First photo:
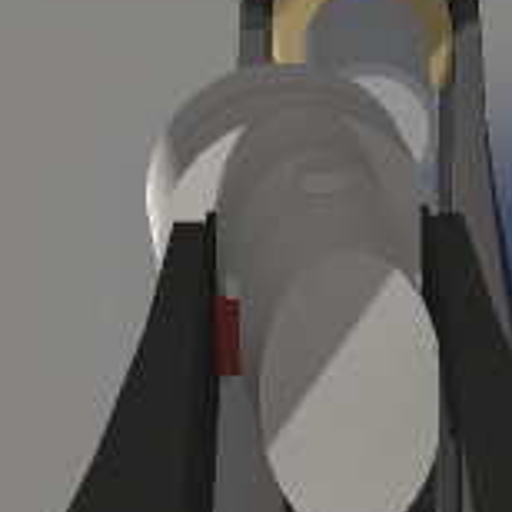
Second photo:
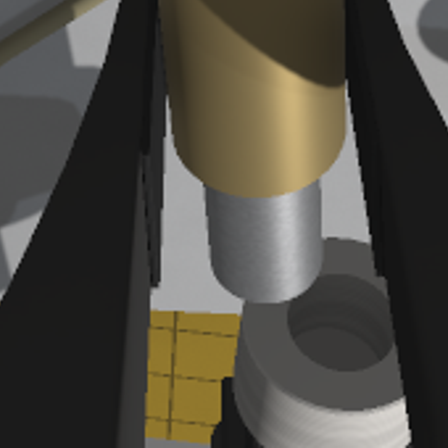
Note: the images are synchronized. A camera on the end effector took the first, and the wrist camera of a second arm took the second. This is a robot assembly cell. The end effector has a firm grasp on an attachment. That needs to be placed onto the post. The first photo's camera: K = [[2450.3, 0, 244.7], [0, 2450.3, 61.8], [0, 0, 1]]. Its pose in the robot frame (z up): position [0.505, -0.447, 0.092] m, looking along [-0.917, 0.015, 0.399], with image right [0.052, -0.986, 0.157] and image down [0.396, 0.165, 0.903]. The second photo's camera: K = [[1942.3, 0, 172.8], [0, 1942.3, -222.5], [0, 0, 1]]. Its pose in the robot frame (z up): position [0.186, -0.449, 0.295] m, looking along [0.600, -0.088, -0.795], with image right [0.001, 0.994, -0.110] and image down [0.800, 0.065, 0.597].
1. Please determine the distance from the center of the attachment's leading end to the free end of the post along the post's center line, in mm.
10.3 mm

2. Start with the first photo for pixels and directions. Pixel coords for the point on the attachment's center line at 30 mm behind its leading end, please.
(336, 353)

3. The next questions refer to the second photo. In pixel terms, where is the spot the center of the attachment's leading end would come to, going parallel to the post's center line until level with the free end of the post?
(341, 258)

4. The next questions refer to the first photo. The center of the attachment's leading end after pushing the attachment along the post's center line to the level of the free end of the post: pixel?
(279, 136)

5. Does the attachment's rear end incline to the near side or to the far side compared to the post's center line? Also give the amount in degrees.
near side, 3°

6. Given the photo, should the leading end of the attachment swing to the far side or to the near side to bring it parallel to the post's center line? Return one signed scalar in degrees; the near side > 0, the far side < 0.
3

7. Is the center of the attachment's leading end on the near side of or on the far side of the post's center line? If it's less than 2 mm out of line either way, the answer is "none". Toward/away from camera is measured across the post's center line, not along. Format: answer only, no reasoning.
none

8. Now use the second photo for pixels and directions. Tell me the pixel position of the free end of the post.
(266, 260)

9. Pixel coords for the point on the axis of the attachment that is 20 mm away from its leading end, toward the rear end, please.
(320, 424)

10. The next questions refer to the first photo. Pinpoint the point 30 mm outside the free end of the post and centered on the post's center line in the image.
(385, 298)

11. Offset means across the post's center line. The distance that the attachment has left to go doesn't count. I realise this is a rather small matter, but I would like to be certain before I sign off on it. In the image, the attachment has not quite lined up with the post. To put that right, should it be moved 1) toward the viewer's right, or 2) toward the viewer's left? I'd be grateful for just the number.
1

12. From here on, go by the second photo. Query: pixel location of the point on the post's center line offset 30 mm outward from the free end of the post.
(276, 431)

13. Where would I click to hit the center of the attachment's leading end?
(342, 321)

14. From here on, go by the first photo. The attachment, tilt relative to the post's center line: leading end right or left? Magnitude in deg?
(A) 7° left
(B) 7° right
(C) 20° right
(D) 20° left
A

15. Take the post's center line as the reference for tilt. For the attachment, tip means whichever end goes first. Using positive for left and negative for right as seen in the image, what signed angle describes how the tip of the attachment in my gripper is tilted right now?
7°

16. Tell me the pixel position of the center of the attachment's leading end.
(279, 188)

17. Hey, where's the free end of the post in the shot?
(370, 131)
